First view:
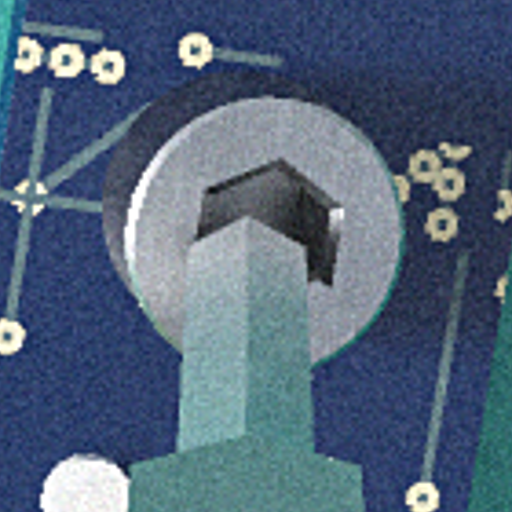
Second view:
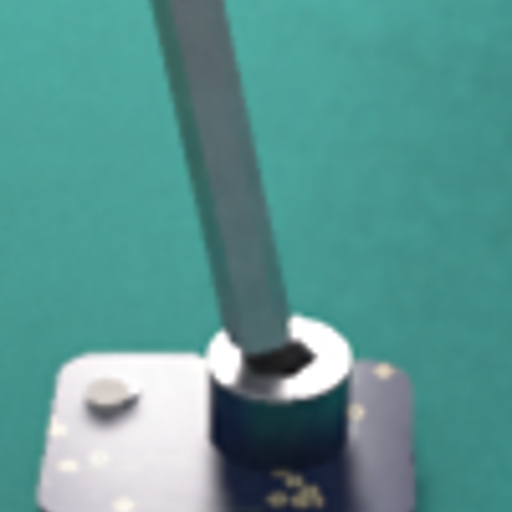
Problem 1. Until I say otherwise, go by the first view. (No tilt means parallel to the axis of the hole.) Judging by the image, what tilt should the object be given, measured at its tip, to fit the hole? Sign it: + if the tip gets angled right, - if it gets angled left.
-11°

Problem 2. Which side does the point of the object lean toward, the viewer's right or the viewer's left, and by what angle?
The viewer's right, 11°

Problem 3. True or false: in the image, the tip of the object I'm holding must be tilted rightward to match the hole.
False

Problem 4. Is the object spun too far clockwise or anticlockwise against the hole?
anticlockwise

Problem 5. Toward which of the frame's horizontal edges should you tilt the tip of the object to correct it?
Toward the bottom edge

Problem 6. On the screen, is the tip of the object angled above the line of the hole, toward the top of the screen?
Yes

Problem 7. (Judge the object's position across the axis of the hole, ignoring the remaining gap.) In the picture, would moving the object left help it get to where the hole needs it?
No

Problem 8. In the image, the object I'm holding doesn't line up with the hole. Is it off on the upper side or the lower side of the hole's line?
lower

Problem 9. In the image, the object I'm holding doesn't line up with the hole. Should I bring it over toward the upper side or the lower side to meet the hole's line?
upper

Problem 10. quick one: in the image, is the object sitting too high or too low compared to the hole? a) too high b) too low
b
